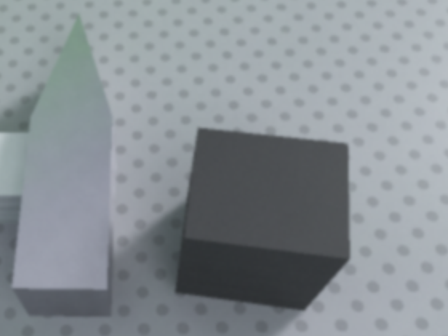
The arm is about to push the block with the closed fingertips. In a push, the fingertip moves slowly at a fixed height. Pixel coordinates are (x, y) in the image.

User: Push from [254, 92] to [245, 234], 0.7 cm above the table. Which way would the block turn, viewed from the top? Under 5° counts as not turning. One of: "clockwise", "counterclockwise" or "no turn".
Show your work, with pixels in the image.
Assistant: In the image, it goes mostly down.
The center of mass is at [254, 224]. Projected to the push's height, it's at [245, 245].
The push's line passes through the center of mass.
Pushing down, through the center of mass, slides it with almost no turn.
Answer: no turn
